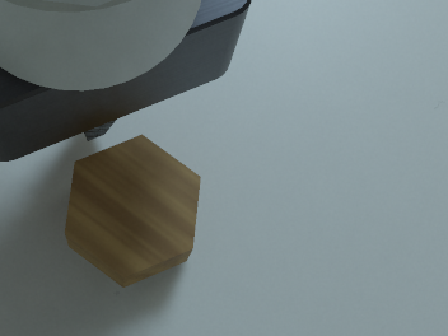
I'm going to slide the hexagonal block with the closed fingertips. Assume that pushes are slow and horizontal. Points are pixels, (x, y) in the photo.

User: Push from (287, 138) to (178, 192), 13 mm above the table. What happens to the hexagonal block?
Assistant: It slides along with almost no turn.
